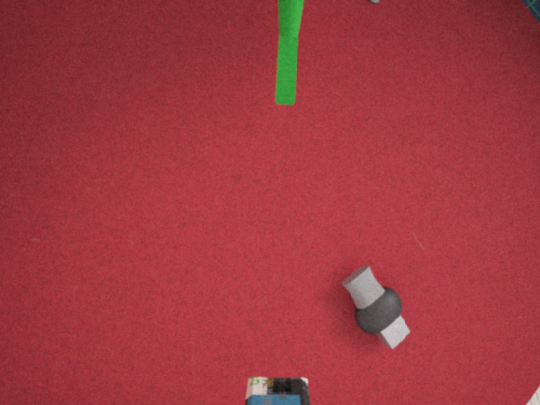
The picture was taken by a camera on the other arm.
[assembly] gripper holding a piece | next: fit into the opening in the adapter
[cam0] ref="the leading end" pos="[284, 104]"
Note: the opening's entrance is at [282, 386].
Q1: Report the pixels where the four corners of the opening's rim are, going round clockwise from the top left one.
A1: [273, 381], [290, 382], [291, 392], [272, 391]
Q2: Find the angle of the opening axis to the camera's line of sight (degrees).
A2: 55°
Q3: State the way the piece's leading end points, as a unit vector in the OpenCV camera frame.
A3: [-0.06, 0.93, 0.35]
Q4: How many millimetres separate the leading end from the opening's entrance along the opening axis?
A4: 72.8 mm
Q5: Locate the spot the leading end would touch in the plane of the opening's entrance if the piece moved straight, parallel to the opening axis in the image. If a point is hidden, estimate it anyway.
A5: [279, 386]
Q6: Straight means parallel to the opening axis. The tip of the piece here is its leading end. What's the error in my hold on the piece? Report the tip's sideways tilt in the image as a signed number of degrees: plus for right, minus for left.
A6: -2°
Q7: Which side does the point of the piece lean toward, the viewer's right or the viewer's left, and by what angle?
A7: The viewer's left, 2°
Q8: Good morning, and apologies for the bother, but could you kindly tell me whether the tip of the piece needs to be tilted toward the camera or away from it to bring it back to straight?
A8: Toward
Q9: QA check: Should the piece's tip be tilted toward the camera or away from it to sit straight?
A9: The tip should be tilted 11° toward the camera.
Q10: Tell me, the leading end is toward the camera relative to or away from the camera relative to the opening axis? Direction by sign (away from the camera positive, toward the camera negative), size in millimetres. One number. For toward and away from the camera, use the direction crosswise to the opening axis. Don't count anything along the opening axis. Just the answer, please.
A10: 0.2
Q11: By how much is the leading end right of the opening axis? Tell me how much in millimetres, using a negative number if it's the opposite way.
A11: -0.7
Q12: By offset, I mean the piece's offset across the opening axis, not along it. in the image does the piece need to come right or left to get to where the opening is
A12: right
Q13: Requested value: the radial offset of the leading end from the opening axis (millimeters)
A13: 0.7 mm
